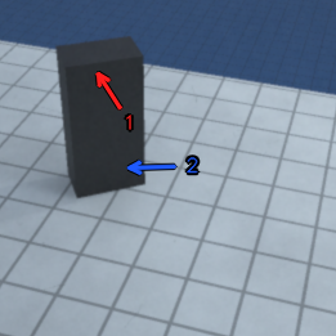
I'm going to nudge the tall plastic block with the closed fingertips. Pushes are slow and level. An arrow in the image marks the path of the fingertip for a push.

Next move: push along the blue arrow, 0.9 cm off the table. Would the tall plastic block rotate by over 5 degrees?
No.
